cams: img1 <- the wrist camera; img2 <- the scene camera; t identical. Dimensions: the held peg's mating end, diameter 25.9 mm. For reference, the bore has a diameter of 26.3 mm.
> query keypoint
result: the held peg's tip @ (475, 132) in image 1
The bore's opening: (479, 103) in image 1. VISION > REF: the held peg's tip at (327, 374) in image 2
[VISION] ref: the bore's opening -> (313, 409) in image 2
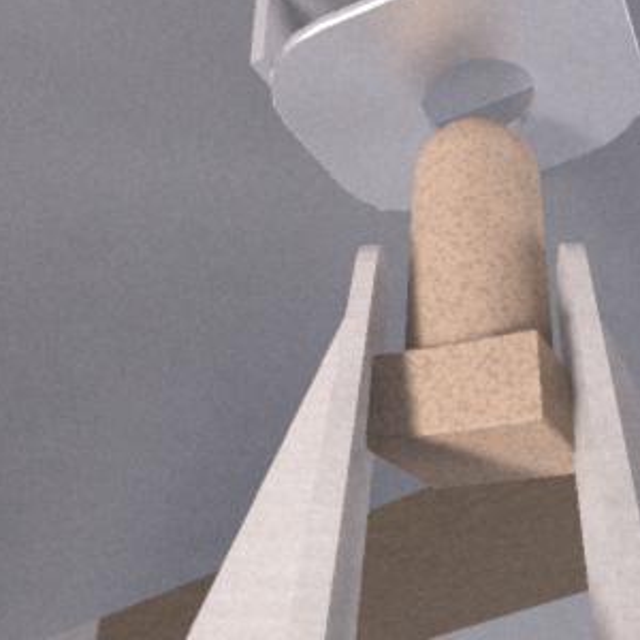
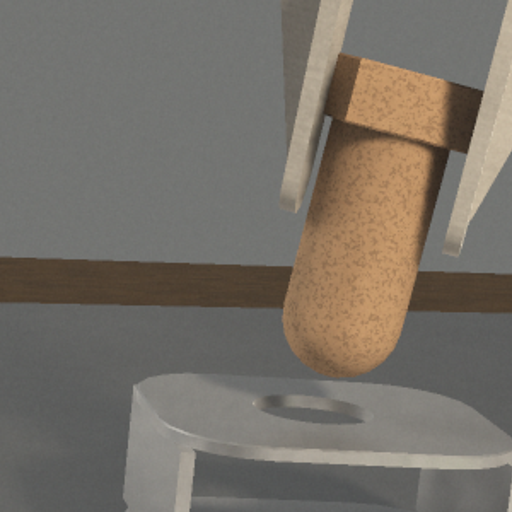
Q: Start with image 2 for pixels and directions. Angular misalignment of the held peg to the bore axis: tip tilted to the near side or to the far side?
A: near side
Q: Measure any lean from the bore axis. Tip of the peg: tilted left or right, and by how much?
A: Left by 8°
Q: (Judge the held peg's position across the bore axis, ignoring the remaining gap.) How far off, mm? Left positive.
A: -2.2 mm
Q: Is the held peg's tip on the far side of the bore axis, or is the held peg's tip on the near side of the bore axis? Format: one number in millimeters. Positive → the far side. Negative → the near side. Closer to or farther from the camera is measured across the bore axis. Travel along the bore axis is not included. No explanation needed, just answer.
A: 0.7
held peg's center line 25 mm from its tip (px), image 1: (477, 231)
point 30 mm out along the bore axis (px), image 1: (503, 209)
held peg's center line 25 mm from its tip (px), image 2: (357, 262)
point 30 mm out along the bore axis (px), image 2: (329, 272)
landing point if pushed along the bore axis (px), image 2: (323, 409)
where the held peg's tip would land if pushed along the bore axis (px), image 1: (470, 106)
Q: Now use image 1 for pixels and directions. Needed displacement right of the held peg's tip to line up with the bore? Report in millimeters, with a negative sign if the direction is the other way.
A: 2.2
